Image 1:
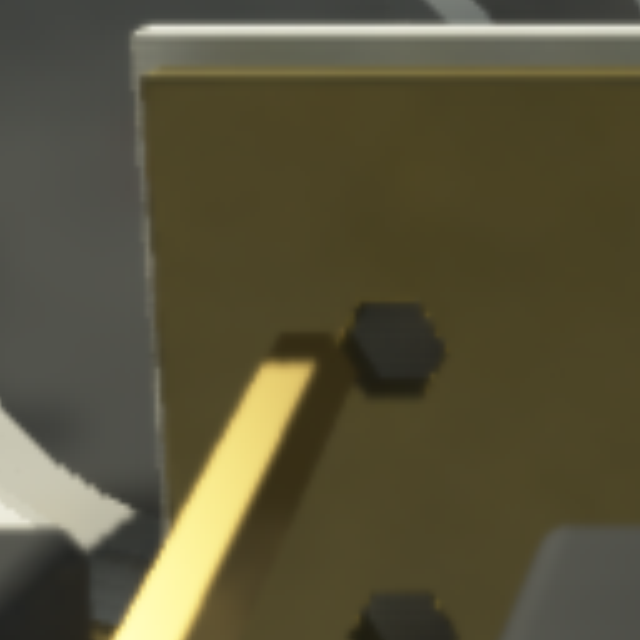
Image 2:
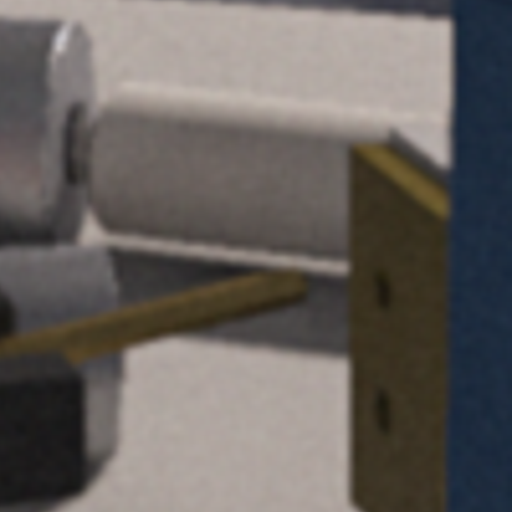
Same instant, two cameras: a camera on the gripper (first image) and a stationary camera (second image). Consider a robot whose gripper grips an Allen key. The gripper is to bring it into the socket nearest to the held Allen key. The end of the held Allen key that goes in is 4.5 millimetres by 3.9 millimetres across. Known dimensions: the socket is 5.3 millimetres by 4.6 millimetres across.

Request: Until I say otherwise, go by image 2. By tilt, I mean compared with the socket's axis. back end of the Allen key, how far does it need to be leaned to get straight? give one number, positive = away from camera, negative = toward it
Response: -2.6°
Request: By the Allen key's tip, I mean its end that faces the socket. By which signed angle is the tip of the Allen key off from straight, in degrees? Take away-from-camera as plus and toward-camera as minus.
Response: -2.6°
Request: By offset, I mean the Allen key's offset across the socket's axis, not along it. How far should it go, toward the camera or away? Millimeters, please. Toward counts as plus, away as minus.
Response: +2.0 mm
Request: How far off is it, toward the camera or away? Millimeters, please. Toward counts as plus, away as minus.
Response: -2.0 mm
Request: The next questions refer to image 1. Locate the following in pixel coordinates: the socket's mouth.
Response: (390, 350)
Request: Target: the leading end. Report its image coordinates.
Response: (309, 371)
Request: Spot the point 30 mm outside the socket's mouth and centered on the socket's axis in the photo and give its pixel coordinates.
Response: (273, 501)
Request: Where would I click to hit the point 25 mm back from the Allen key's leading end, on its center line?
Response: (199, 595)
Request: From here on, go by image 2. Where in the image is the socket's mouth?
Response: (383, 287)
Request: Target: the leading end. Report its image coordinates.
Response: (302, 283)
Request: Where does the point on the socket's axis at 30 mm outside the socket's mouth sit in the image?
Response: (118, 318)
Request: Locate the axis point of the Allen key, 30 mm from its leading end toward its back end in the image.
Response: (38, 351)
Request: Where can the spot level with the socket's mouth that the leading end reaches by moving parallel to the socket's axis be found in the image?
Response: (375, 275)
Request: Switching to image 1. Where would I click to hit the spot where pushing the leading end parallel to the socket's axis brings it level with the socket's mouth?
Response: (340, 336)
